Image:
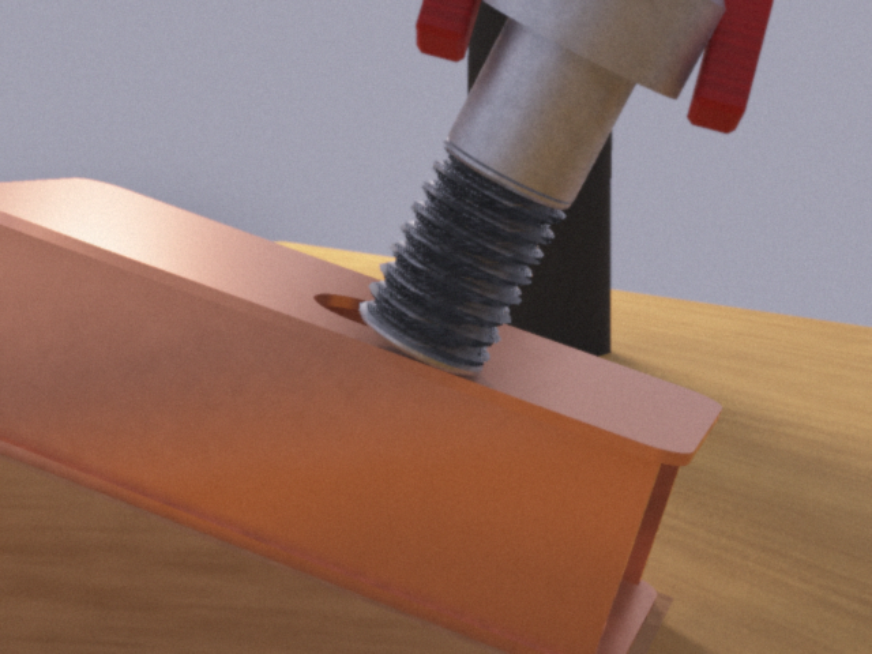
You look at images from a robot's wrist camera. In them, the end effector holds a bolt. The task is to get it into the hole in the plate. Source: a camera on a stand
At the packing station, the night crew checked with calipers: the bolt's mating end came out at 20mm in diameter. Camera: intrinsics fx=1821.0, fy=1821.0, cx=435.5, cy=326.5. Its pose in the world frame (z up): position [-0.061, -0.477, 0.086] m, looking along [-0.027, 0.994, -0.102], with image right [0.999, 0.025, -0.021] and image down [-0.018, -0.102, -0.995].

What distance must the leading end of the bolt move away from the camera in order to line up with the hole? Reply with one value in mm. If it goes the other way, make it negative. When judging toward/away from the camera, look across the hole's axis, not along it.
19.7
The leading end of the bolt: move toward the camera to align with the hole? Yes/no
no
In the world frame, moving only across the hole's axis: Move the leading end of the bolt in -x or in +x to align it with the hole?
-x
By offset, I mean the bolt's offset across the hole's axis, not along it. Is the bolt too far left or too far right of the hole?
right
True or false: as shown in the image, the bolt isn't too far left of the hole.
True
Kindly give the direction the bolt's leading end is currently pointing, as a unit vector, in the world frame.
[-0.48, 0.12, -0.87]
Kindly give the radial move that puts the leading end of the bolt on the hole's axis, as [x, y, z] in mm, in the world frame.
[-6.2, 19.5, 3.6]
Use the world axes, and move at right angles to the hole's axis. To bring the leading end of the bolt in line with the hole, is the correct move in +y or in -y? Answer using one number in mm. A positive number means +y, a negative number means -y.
19.5
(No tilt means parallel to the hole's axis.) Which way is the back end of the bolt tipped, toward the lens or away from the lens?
Toward the lens
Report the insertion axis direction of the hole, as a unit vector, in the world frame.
[-0.32, 0.07, -0.95]
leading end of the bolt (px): [419, 342]
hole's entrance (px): [378, 316]
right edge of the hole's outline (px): [442, 336]
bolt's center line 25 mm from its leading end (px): [501, 185]
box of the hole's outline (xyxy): [313, 293, 442, 339]
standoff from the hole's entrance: 1.8 mm
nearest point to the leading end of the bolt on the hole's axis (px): [381, 305]
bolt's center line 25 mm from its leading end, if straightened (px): [472, 172]
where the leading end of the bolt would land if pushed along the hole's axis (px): [415, 354]
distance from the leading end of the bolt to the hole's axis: 20.8 mm
